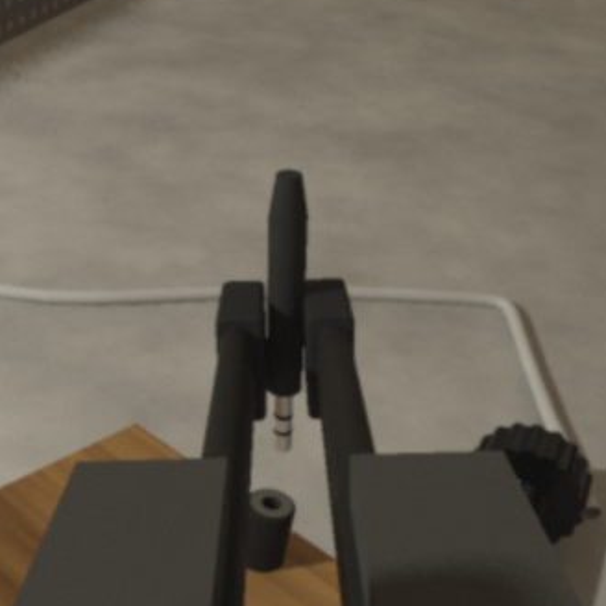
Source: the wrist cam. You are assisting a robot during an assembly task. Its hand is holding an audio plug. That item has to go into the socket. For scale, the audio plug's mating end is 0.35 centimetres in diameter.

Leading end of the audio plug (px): (282, 448)
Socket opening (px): (271, 503)
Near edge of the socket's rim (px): (270, 509)
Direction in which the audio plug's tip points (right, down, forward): [-0.01, 0.85, 0.52]
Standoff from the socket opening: 13.1 mm
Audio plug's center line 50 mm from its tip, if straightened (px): (335, 203)
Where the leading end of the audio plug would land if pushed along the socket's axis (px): (270, 502)

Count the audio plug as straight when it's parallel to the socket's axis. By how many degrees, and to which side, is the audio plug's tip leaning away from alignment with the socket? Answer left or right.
9 degrees, right

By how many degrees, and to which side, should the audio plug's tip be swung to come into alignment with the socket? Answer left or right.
9 degrees, left

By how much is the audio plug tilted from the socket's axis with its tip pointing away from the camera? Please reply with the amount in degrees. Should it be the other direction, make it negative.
+2

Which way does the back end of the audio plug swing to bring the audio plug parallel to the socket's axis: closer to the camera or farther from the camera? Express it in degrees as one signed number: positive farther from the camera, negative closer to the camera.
+2
